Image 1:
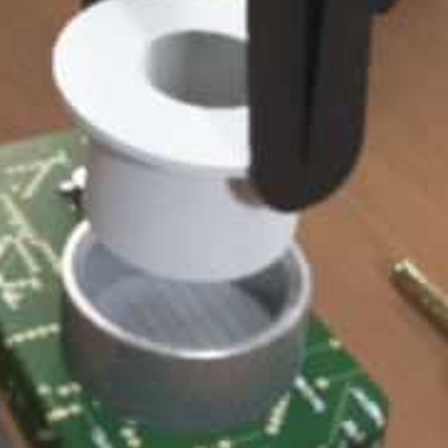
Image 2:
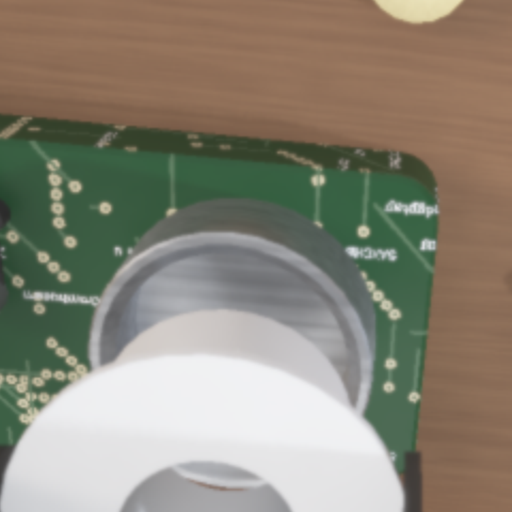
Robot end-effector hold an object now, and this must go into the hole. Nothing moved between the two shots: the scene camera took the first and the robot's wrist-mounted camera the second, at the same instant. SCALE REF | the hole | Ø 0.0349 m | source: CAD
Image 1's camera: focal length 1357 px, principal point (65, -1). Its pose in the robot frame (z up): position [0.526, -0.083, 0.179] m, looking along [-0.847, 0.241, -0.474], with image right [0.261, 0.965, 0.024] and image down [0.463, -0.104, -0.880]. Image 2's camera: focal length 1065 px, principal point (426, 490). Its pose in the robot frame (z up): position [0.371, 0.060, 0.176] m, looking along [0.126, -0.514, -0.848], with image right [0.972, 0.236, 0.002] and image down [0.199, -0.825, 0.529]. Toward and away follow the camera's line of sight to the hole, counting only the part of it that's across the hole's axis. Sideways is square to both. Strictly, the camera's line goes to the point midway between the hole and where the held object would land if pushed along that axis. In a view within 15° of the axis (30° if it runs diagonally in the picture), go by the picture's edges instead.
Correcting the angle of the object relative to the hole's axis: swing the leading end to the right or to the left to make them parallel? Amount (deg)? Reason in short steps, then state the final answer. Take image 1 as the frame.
Leading end at (188, 206)
20 mm back along its center line: (202, 107)
If it were straight, that would be at (196, 102)
The difference has a component of 6.0 px to the right
At about 6.53 px/mm, that's 6.0 / 6.53 = 0.9 mm
Its rear end leans asin(0.9 / 20) = 3° that way, so its leading end points to the left
So: Right, 3°
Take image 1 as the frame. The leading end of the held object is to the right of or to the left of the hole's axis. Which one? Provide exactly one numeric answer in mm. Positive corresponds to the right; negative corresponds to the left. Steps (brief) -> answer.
Leading end at (188, 206), hole at (185, 267)
Gap along the axis ≈ 14.3 mm
Pushed straight in, it lands at (182, 275)
Its miss has a component of 2.6 px to the left
Scale that way ≈ 6.02 px/mm
Offset = 2.6 / 6.02 = 0.4 mm
So: -0.4
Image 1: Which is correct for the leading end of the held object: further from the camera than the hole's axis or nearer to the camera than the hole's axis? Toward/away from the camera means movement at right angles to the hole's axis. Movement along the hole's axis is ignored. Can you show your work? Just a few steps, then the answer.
Image 1: leading end at (188, 206), hole at (185, 267)
Image 2: leading end at (227, 426), hole at (230, 370)
Let g be the gap along the axis, d the offset away from image 1's camera, and s the offset to the right in image 1
s ≈ -0.4 mm
In image 1 it looks 9.7 mm out along the axis: 0.77 g + 0.63 d = 9.7
In image 2 it looks 2.1 mm across the axis (right is positive): -0.97 d + 0.23 s = 2.1
Solving: g = 14.4 mm, d = -2.3 mm
So: Nearer
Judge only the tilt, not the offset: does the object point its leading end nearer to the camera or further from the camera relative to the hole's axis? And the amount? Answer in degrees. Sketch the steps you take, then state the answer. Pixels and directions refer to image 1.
Leading end at (188, 206)
20 mm back along its center line: (202, 107)
If it were straight, that would be at (196, 102)
The difference has a component of 4.2 px nearer to the camera
At about 3.47 px/mm, that's 4.2 / 3.47 = 1.2 mm
Its rear end leans asin(1.2 / 20) = 3° that way, so its leading end points further from the camera
So: Further, 3°
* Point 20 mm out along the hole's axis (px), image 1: (194, 169)
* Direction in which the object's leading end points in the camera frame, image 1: [-0.06, 0.85, 0.53]
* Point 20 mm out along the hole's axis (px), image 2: (207, 435)
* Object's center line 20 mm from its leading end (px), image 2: (214, 504)
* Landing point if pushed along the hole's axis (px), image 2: (242, 380)
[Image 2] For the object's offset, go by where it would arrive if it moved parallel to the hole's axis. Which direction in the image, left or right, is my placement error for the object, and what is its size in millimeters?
Right, 2.1 mm
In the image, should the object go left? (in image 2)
Yes
